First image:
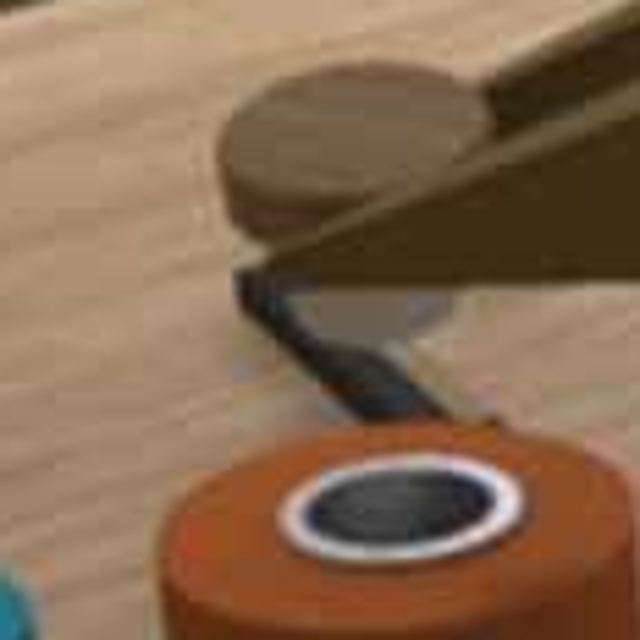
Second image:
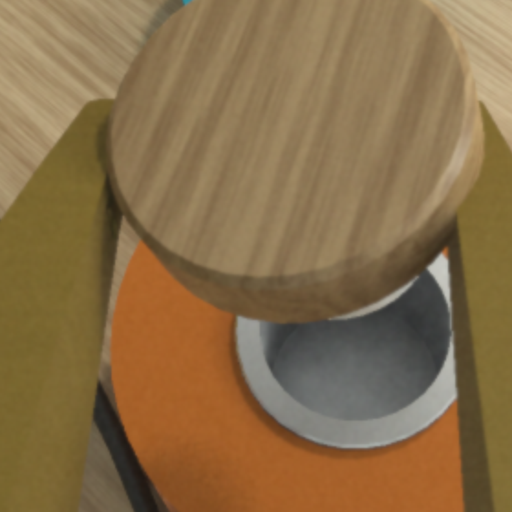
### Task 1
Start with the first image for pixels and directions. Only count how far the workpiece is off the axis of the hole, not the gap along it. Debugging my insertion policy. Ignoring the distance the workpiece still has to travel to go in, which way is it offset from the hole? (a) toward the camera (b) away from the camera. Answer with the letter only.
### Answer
a

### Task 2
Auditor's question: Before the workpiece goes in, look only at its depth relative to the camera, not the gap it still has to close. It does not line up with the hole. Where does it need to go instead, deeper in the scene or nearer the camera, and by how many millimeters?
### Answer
Deeper in the scene, 2.1 mm

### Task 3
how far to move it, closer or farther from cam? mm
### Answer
farther, 2.1 mm

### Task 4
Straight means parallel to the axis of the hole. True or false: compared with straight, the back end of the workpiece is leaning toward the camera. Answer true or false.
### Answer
true

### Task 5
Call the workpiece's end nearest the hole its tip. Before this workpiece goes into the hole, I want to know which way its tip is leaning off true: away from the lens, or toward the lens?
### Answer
Away from the lens

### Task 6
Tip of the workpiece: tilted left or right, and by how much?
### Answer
Right by 3°
